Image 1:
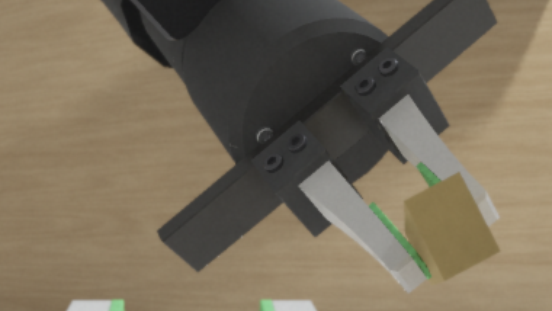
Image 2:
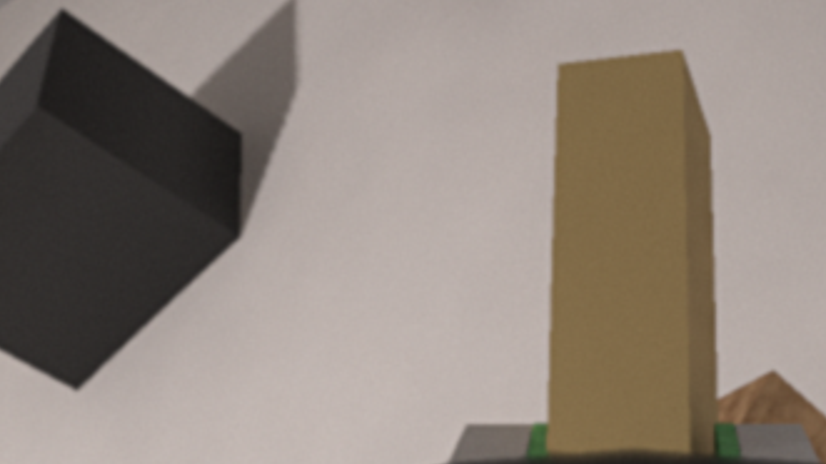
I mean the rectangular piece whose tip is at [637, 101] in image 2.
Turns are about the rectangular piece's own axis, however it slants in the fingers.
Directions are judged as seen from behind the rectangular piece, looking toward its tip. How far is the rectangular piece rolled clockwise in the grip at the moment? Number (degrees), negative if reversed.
-12
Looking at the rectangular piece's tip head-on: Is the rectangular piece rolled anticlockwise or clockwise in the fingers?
Clockwise
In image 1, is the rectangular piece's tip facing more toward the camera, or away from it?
Toward
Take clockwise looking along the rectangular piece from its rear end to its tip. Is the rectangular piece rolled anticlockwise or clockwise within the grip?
Anticlockwise
